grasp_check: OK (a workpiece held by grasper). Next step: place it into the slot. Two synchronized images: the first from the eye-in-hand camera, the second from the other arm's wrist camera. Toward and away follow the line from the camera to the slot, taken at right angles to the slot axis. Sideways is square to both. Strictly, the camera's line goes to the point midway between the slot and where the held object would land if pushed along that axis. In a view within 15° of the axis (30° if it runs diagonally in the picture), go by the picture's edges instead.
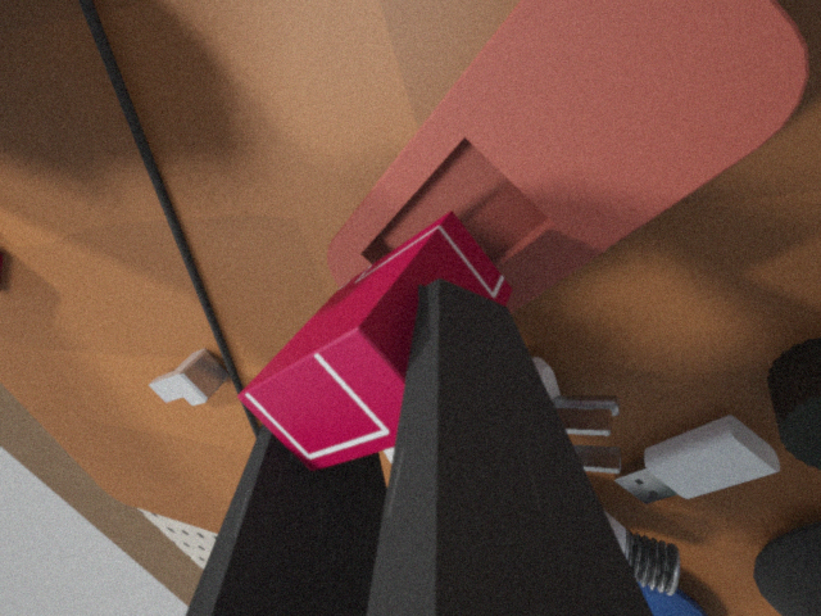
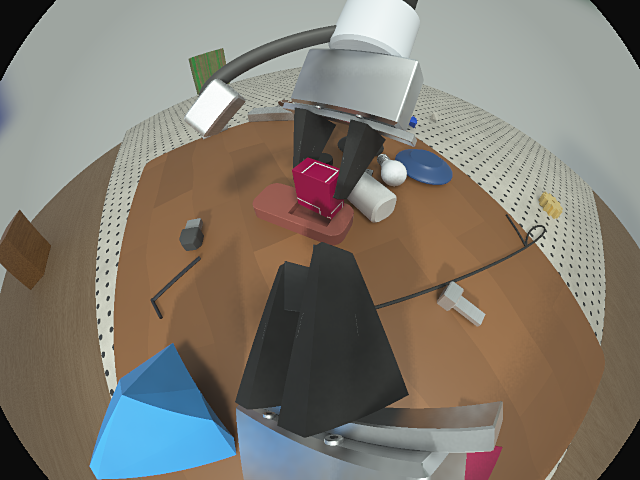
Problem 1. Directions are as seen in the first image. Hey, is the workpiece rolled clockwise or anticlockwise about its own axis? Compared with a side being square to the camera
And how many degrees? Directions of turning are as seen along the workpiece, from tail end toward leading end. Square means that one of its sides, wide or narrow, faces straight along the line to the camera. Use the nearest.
clockwise, 19 degrees

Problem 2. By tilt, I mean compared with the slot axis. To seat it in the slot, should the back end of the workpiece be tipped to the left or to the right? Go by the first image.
right

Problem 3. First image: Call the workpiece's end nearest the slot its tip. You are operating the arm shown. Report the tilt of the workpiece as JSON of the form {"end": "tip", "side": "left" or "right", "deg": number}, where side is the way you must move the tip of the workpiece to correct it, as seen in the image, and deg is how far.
{"end": "tip", "side": "left", "deg": 2}

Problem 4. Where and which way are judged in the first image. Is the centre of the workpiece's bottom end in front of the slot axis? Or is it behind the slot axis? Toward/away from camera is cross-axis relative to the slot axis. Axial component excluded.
behind

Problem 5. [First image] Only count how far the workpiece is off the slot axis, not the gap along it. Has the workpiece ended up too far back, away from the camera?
Yes

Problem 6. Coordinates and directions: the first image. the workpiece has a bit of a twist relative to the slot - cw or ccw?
cw

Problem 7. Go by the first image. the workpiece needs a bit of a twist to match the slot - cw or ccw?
ccw

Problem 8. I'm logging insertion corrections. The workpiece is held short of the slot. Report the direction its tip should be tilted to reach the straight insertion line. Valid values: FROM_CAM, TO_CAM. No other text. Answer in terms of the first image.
TO_CAM

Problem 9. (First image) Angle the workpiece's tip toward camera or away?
toward
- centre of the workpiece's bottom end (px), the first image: (420, 286)
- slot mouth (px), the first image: (447, 241)
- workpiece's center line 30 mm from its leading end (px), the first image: (351, 383)
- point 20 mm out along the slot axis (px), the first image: (412, 296)
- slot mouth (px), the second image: (313, 210)
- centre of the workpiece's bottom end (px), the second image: (320, 204)
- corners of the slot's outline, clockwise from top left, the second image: (301, 196), (338, 209), (326, 227), (287, 213)
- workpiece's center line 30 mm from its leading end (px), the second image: (318, 176)
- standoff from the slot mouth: 0.0085 m
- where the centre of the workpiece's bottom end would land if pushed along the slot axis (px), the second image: (321, 211)
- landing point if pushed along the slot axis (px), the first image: (434, 264)
